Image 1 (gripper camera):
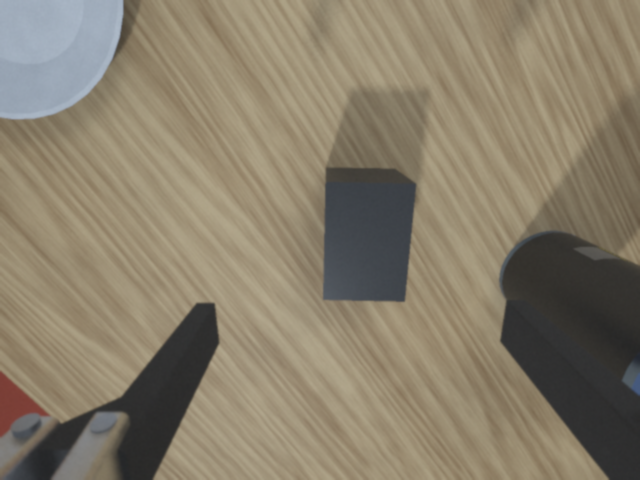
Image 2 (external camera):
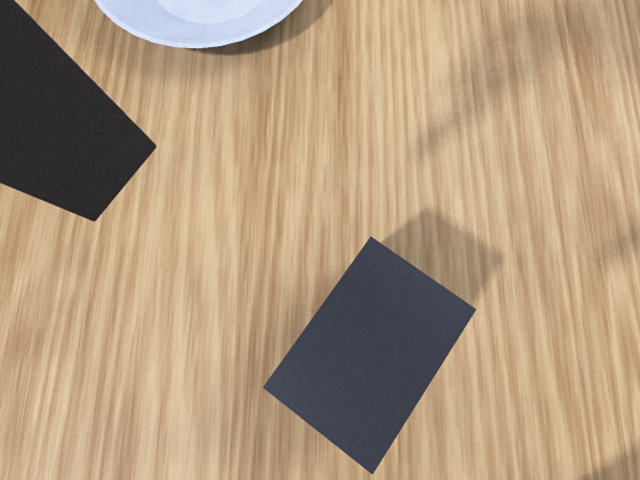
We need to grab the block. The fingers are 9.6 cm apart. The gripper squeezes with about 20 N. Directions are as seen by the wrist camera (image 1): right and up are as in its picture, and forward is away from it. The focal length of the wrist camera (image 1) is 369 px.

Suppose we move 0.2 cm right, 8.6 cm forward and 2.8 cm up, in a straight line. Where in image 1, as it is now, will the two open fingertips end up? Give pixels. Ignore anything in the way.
(261, 240) and (430, 238)

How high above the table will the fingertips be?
5.0 cm

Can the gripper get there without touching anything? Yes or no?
Yes

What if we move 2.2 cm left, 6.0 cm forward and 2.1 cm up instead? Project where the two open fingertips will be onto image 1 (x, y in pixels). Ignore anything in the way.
(207, 255) and (398, 253)
